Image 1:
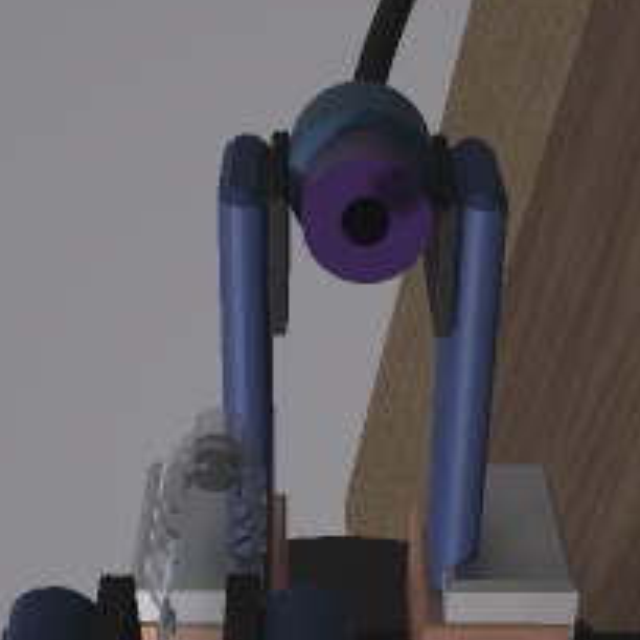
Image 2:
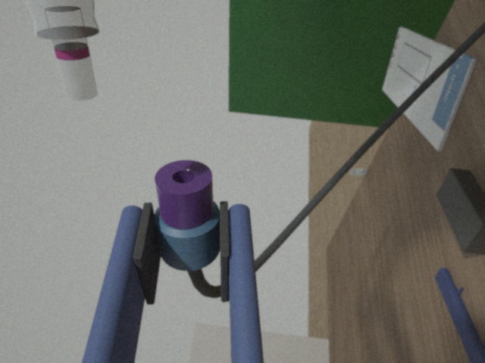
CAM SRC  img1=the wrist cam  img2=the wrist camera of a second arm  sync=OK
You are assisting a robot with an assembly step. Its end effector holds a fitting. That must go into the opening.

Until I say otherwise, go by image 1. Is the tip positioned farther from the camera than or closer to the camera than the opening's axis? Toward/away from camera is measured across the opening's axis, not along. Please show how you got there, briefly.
Image 1: tip at (219, 430), opening at (366, 222)
Image 2: tip at (82, 95), opening at (183, 176)
Let g be the gap along the axis, d the offset away from image 1's camera, and s the offset to the right in image 1
s ≈ -12.7 mm
In image 1 it looks 16.0 mm out along the axis: 0.32 g + 0.94 d + 0.13 s = 16.0
In image 2 it looks 13.7 mm out along the axis: 0.8 g - 0.59 d - 0.09 s = 13.7
Solving: g = 23.6 mm, d = 10.7 mm
Final answer: Farther
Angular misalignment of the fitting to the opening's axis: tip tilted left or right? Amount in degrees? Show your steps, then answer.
Tip at (219, 430)
30 mm back along its center line: (200, 609)
If it were straight, that would be at (194, 630)
The difference has a component of 6.1 px right
At about 14.96 px/mm, that's 6.1 / 14.96 = 0.4 mm
Its tail end leans asin(0.4 / 30) = 1° that way, so its tip points left
Final answer: Left, 1°
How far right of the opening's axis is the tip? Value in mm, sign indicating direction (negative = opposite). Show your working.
Tip at (219, 430), opening at (366, 222)
Gap along the axis ≈ 23.6 mm
Pushed straight in, it lands at (232, 322)
Its miss has a component of 131.0 px left
Scale that way ≈ 10.34 px/mm
Offset = 131.0 / 10.34 = 12.7 mm
Final answer: -12.7
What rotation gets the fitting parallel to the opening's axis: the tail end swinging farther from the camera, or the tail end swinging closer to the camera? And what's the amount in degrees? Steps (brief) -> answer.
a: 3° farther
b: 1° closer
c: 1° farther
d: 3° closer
If it were straight, the fitting would be seen about 27° from end-on
It's seen about 24° from end-on
Its tail end leans 27 - 24 = 3° closer to the camera, so its tip points farther from the camera
Final answer: a
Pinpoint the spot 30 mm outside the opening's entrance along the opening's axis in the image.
(378, 348)
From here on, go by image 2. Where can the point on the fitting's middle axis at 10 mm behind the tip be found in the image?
(66, 26)
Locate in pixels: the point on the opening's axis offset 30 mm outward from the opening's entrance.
(170, 33)
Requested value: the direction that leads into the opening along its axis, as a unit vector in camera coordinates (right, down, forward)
[-0.02, 0.79, 0.61]
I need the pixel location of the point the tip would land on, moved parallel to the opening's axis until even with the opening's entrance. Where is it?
(112, 209)
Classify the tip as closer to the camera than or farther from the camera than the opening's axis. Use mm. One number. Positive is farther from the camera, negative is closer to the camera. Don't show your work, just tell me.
-6.9
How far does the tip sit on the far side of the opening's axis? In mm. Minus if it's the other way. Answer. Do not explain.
-6.9
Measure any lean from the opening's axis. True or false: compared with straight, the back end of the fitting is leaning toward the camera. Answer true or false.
false
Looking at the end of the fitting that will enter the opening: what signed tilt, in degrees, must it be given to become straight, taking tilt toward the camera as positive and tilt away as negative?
-3°
